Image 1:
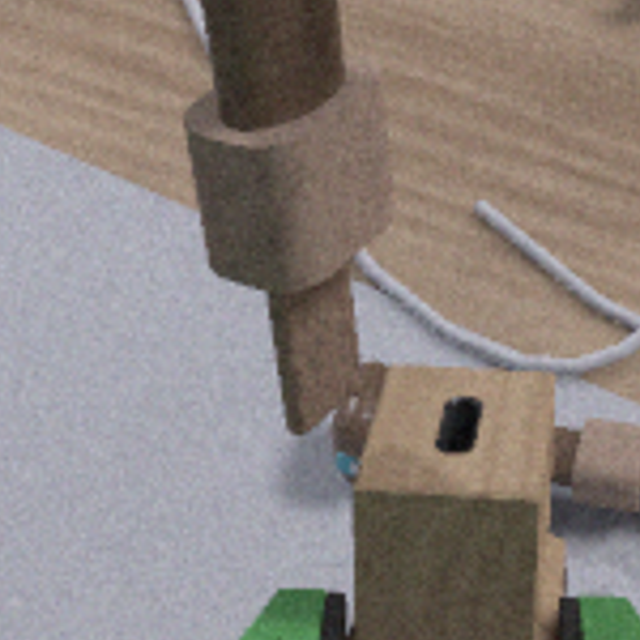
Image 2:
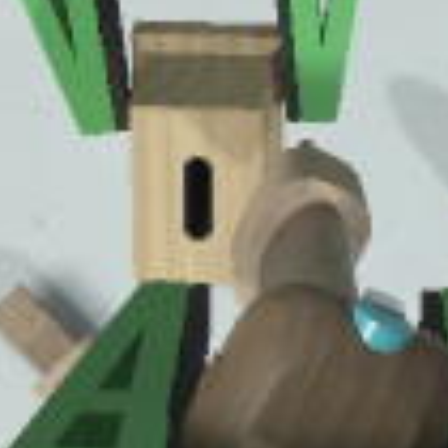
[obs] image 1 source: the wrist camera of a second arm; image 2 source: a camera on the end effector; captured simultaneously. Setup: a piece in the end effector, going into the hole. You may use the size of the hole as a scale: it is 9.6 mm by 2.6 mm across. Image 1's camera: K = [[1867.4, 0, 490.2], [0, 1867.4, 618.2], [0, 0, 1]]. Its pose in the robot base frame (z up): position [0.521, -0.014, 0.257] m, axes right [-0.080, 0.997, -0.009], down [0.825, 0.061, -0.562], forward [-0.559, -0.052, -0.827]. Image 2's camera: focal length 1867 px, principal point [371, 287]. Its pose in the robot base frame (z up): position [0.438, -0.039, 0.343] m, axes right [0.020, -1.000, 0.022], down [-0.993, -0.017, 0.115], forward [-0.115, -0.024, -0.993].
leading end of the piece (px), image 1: [325, 405]
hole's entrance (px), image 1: [459, 424]
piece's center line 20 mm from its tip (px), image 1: [294, 175]
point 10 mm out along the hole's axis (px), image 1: [461, 311]
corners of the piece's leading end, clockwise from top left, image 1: [284, 430], [346, 375], [364, 381], [303, 437]
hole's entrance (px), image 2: [197, 199]
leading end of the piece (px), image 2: [291, 174]
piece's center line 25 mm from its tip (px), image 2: [301, 251]
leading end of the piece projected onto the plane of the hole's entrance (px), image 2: [291, 160]
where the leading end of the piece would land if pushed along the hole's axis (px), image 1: [326, 446]
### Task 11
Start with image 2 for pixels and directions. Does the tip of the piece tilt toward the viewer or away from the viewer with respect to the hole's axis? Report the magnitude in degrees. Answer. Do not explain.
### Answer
away, 9°
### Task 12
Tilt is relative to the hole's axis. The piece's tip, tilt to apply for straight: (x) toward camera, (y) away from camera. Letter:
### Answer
x
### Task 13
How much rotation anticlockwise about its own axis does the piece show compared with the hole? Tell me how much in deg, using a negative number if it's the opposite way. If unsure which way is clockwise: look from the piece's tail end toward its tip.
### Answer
-26
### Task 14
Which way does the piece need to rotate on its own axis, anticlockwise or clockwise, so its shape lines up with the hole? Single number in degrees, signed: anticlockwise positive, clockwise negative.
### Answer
26
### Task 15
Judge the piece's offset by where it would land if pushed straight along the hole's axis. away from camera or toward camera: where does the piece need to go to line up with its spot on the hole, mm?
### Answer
away from camera, 5.9 mm
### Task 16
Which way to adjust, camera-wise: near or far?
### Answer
Far.
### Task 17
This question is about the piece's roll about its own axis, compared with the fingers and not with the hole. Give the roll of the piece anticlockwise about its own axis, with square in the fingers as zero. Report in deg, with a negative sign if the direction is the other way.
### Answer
-26
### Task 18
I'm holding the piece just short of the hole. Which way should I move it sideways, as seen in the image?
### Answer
Left.
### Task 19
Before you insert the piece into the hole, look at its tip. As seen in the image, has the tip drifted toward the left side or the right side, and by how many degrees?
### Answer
The left side, 3 degrees
